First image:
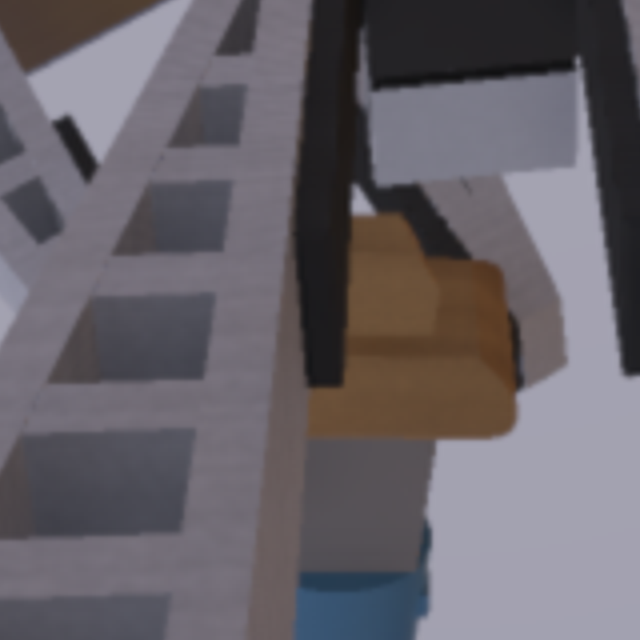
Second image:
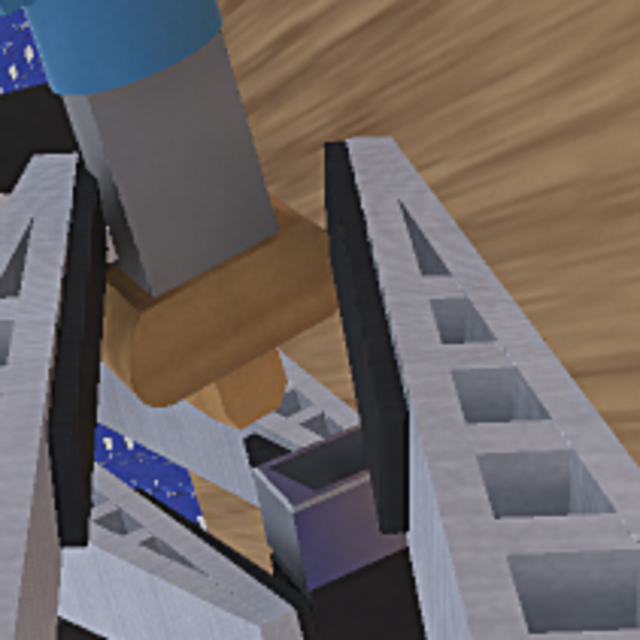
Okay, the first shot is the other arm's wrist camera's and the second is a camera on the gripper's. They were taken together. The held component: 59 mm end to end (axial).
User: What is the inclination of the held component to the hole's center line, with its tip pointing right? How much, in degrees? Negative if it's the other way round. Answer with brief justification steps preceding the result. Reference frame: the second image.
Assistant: Tip at (250, 410)
30 mm back along its center line: (172, 162)
If it were straight, that would be at (195, 144)
The difference has a component of 25.5 px left
At about 10.48 px/mm, that's 25.5 / 10.48 = 2.4 mm
Its rear end leans asin(2.4 / 30) = 5° that way, so its tip points right
Answer: 5
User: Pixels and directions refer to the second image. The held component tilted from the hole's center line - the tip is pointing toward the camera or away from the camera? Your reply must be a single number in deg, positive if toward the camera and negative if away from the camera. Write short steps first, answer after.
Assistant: If it were straight, the held component would be seen about 58° from end-on
It's seen about 53° from end-on
Its rear end leans 58 - 53 = 5° toward the camera, so its tip points away from the camera
Answer: -5
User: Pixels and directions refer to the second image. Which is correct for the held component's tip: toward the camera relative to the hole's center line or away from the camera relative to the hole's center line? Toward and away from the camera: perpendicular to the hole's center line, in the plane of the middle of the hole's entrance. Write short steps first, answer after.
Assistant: The second image: tip at (250, 410), hole at (334, 460)
The first image: tip at (371, 233), hole at (468, 134)
Let g be the gap along the axis, d the offset away from the second image's camera, and s the offset to the right in the second image
s ≈ -7.5 mm
In the second image it looks 6.3 mm out along the axis: 0.83 g + 0.56 d + 0.01 s = 6.3
In the first image it looks -7.8 mm across the axis (right is positive): 0.46 d + 0.89 s = -7.8
Solving: g = 9.3 mm, d = -2.4 mm
Answer: toward
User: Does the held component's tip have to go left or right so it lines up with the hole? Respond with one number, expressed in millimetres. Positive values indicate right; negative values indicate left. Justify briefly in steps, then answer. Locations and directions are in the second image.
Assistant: Tip at (250, 410), hole at (334, 460)
Gap along the axis ≈ 9.3 mm
Pushed straight in, it lands at (266, 487)
Its miss has a component of 71.7 px left
Scale that way ≈ 9.56 px/mm
Offset = 71.7 / 9.56 = 7.5 mm
Answer: 7.5
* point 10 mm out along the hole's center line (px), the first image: (470, 225)
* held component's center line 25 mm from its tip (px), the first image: (349, 423)
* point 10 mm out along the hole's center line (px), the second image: (318, 379)
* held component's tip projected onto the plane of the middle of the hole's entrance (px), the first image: (366, 148)
